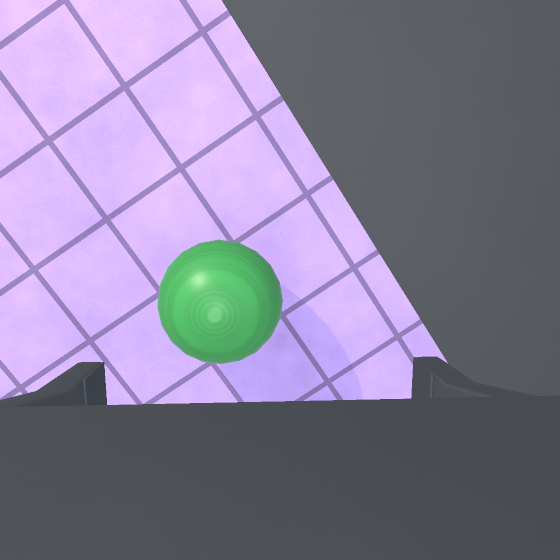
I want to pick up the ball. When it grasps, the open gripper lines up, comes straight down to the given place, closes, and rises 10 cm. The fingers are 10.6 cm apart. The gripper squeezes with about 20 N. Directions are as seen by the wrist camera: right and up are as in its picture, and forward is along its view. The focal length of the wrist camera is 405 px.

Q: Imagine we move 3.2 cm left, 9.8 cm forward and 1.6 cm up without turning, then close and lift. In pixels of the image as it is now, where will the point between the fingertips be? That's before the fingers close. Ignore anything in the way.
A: [215, 315]

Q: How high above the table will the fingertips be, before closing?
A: 3.7 cm

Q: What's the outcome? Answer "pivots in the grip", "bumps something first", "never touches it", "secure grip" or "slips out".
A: secure grip
